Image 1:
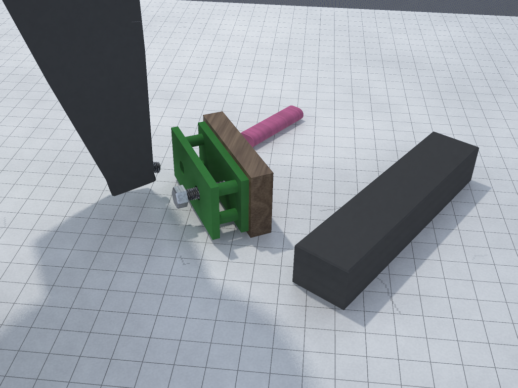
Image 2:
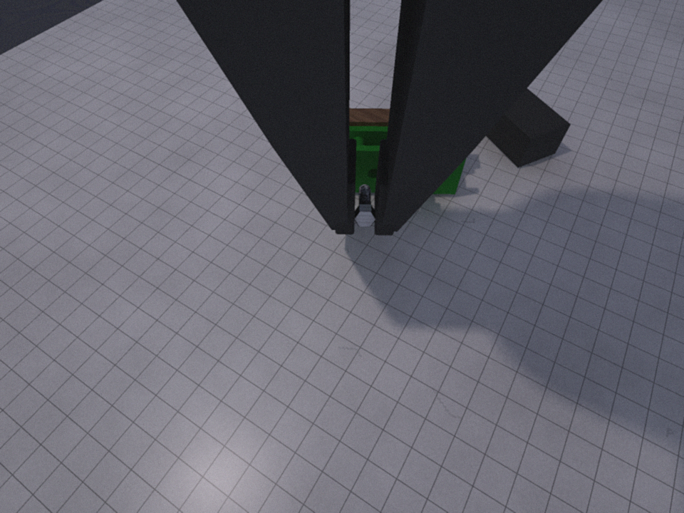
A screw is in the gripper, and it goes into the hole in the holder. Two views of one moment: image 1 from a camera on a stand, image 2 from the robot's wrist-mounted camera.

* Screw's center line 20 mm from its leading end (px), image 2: [365, 216]
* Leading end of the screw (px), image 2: [364, 189]
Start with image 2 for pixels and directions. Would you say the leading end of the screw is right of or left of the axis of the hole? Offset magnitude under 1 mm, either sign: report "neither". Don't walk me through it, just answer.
Left
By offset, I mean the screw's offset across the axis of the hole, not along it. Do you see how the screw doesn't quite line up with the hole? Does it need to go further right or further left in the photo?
It needs to go further right.
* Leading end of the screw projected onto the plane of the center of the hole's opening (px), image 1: [178, 163]
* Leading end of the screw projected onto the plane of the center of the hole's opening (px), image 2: [365, 174]
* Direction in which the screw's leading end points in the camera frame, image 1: [0.88, 0.01, 0.48]
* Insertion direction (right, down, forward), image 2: [0.04, -0.83, 0.56]
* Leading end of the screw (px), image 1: [158, 167]
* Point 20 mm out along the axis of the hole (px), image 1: [135, 177]
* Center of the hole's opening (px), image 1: [181, 167]
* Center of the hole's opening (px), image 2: [374, 174]
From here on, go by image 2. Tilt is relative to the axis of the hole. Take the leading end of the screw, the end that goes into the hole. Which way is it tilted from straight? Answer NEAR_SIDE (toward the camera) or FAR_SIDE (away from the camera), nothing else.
FAR_SIDE
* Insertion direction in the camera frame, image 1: [0.92, -0.22, 0.34]
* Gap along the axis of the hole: 0.0089 m
